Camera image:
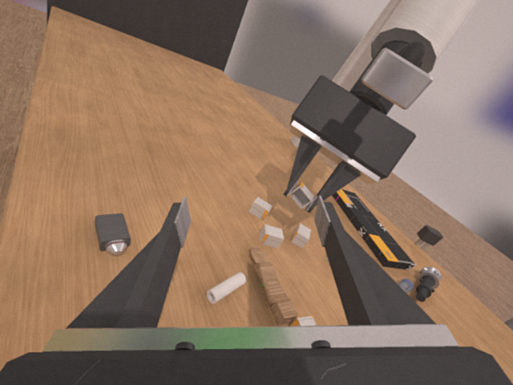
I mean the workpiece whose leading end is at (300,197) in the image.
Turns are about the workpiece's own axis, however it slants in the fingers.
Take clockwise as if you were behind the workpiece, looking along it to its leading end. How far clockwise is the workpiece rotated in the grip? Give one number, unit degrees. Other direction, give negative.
-16
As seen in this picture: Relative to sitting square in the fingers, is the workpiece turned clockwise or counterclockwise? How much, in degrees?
clockwise, 16 deg
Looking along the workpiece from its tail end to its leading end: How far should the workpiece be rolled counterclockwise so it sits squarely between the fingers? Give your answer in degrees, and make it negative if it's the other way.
-16
